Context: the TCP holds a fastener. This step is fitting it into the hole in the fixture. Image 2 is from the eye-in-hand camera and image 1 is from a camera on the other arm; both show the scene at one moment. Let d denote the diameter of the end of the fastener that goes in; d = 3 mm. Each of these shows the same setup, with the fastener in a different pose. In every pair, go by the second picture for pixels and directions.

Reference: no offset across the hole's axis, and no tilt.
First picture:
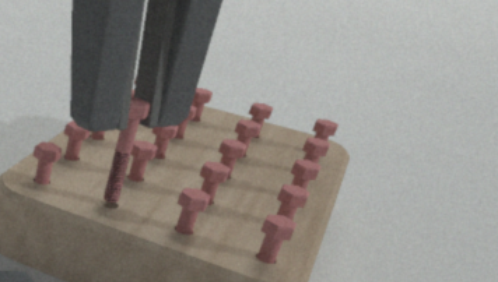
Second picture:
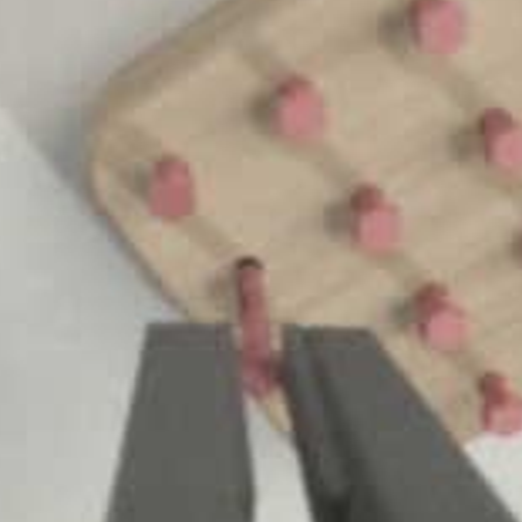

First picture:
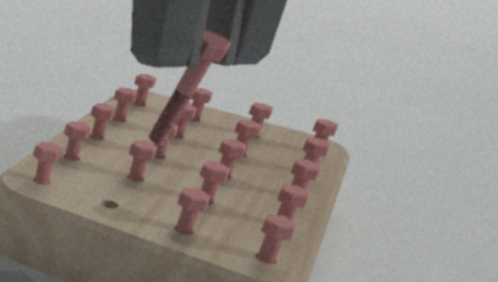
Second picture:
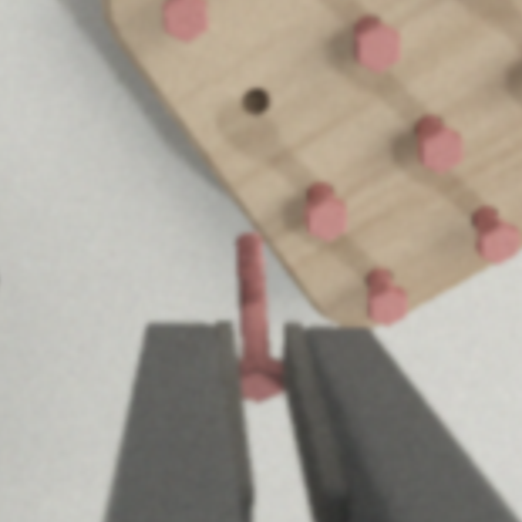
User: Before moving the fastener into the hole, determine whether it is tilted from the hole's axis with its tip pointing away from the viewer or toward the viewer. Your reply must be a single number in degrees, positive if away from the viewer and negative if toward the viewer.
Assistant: -17
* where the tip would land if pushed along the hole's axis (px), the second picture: (240, 173)
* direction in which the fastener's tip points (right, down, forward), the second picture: [-0.03, -0.72, 0.70]
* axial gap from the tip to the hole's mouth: 17.6 mm

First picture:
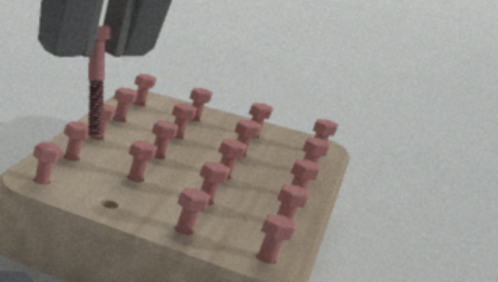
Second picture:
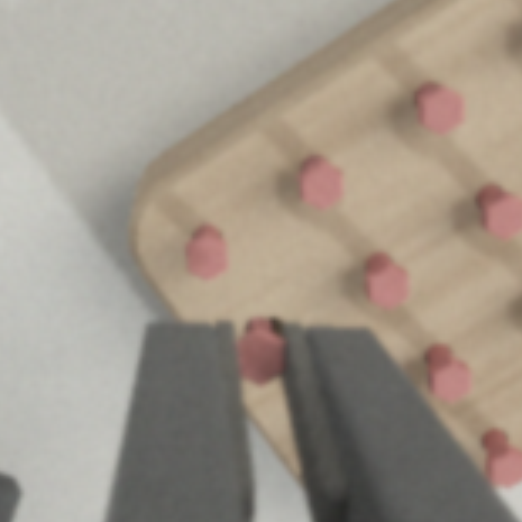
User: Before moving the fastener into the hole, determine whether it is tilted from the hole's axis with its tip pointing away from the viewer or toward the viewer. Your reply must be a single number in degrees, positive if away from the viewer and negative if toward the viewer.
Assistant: 16
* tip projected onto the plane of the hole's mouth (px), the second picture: (253, 287)
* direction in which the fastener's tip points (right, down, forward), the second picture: [0.03, -0.09, 1.00]
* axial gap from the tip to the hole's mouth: 12.2 mm
